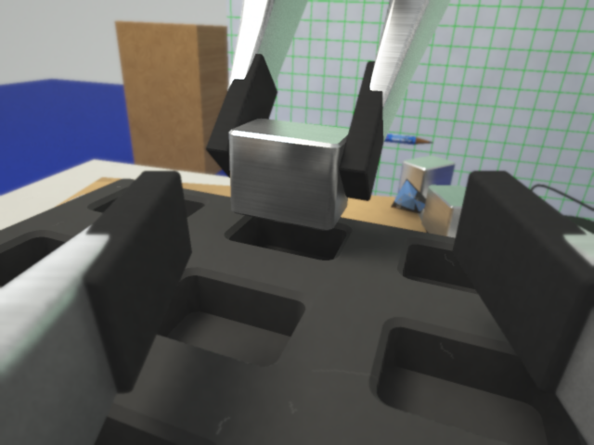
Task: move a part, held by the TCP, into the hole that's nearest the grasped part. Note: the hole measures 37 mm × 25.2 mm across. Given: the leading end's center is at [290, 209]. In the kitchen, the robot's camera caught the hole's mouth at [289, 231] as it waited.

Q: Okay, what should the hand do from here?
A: It's lined up and straight, so guide it straight in.

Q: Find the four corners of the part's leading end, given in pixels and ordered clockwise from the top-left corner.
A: [231, 212], [259, 191], [345, 206], [329, 231]

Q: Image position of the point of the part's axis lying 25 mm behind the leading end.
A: [293, 137]

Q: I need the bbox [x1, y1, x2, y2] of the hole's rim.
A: [225, 209, 349, 259]

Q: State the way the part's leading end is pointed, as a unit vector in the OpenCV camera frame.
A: [-0.04, 0.90, 0.43]

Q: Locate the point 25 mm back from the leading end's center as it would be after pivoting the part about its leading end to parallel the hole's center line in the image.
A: [293, 137]

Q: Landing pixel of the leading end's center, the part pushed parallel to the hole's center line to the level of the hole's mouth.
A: [289, 231]
